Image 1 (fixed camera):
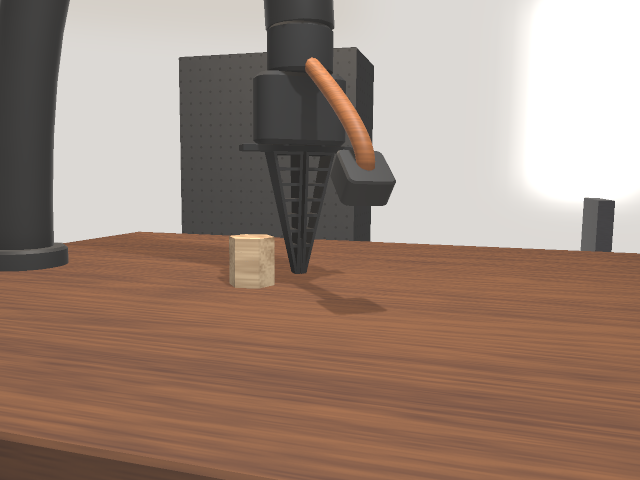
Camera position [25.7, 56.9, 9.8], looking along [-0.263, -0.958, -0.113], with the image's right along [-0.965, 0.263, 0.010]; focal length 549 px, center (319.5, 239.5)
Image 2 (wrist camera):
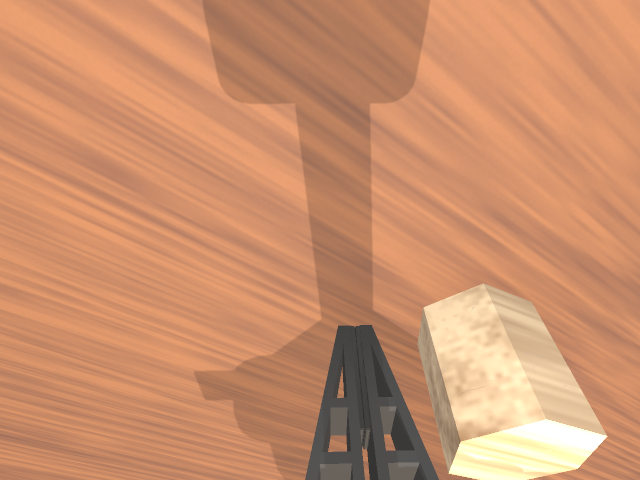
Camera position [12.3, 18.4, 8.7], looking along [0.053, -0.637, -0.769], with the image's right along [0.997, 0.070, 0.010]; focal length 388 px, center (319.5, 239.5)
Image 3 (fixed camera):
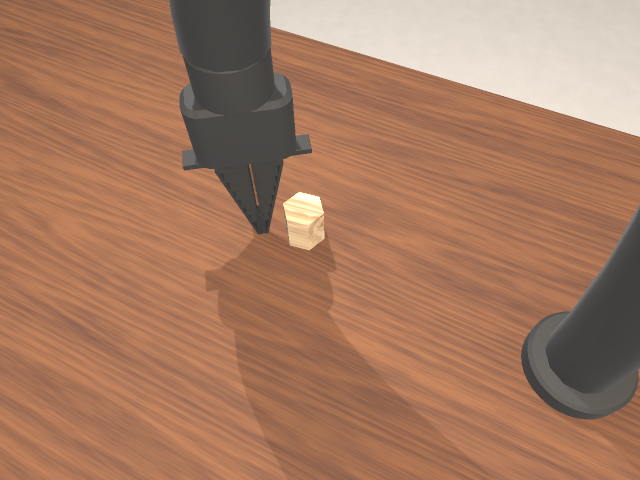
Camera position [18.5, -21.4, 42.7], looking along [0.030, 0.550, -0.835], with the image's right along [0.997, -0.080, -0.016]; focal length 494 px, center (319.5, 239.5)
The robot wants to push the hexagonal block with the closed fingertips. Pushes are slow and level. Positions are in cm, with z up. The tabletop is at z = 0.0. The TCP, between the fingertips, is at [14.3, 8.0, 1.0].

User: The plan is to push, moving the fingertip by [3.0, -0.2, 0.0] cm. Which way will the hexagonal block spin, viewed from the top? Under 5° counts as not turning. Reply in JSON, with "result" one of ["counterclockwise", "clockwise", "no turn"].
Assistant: {"result": "no turn"}

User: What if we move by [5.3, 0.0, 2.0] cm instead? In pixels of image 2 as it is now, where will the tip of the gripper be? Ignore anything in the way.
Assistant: [537, 399]

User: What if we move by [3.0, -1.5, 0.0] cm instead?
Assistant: [434, 365]

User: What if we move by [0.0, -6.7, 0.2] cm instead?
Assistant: [334, 434]

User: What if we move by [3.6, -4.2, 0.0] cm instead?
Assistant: [431, 403]
